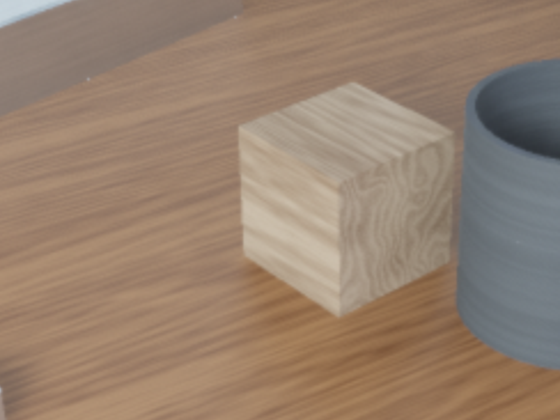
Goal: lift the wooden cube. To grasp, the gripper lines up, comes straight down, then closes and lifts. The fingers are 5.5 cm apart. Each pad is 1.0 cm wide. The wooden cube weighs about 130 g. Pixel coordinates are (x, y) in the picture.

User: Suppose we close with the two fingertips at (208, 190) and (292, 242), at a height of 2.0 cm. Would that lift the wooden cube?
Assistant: No
